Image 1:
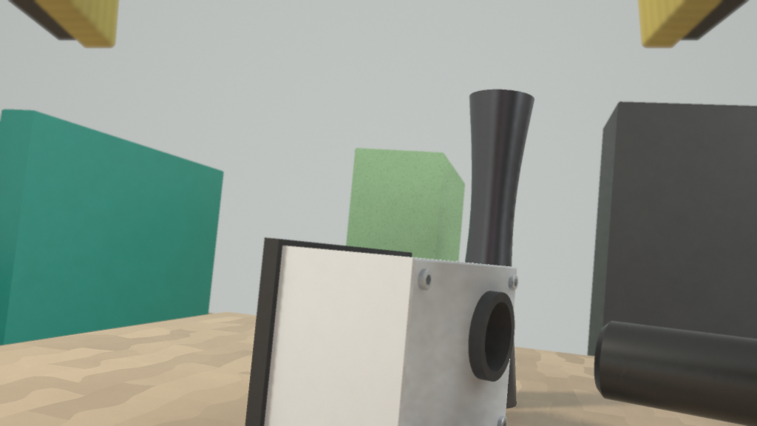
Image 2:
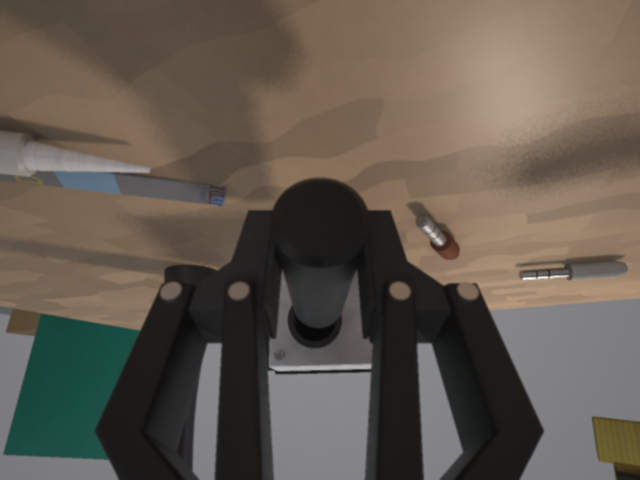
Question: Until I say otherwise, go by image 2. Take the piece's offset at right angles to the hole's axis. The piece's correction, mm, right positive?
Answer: -2 mm
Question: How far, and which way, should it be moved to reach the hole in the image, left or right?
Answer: 2 mm left
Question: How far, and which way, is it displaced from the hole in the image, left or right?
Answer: 2 mm right
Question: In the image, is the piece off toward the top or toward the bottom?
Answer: Top
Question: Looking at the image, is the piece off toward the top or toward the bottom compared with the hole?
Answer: It's off toward the top of the image.
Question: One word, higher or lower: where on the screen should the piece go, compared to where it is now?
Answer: lower
